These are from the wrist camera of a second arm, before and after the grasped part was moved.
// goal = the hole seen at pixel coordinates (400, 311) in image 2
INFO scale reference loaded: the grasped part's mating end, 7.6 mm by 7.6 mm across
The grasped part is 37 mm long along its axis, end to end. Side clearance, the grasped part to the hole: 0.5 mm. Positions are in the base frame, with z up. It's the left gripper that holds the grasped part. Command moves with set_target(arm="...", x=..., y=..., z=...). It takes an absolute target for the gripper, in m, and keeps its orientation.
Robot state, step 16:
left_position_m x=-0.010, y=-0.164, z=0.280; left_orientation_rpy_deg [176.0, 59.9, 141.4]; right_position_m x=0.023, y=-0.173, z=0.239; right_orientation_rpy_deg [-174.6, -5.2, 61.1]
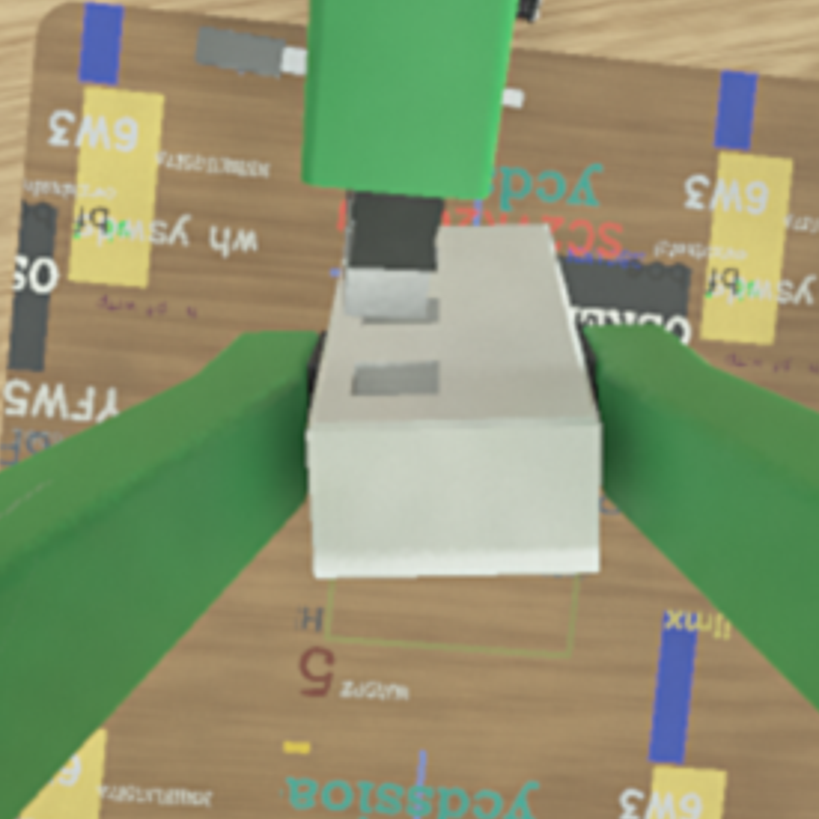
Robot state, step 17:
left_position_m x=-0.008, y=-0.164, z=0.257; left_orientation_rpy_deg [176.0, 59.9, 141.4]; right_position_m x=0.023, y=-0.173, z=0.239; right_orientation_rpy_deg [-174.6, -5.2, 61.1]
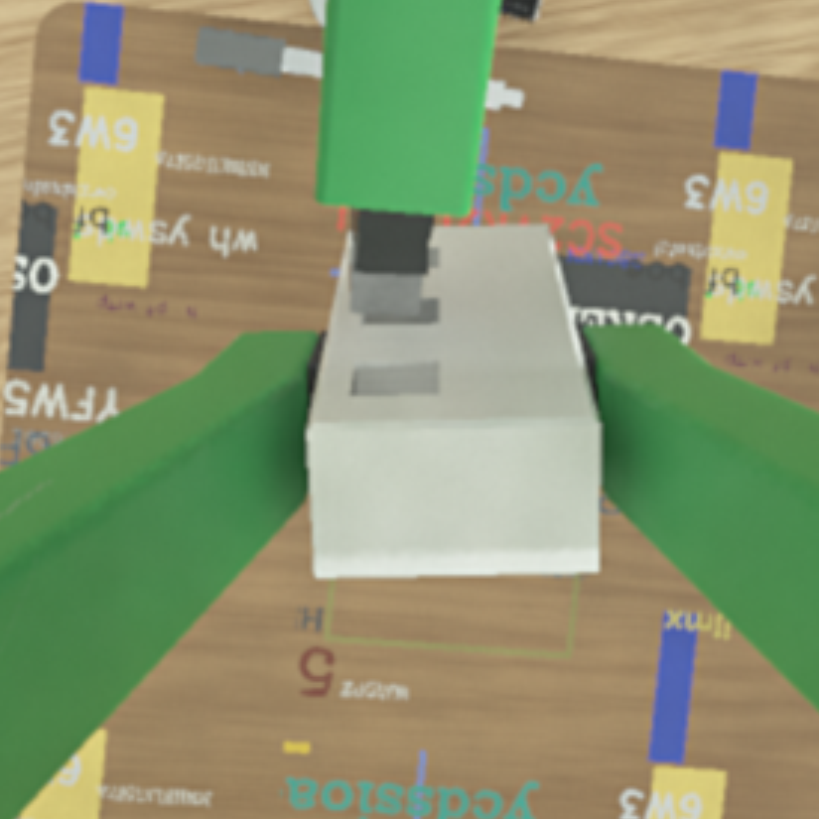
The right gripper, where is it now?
x=0.023, y=-0.173, z=0.239
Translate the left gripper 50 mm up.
set_target(arm="left", x=-0.008, y=-0.164, z=0.307)
